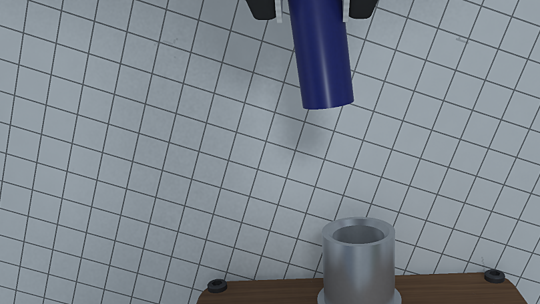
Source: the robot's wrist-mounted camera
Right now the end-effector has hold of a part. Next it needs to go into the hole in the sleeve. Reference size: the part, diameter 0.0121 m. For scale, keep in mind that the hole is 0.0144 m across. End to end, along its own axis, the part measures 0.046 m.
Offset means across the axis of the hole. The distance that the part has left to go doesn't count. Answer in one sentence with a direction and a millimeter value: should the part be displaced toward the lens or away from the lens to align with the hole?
It should be displaced 13 mm away from the lens.
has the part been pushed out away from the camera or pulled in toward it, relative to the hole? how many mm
pulled in toward the camera, 13 mm
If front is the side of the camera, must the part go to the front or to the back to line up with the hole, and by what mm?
To the back, 13 mm.
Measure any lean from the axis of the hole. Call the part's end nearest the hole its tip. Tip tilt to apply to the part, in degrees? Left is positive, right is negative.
+5°
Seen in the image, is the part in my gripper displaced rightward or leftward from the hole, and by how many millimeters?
Leftward, 7 mm
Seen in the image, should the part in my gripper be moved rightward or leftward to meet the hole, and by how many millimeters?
Rightward, 7 mm
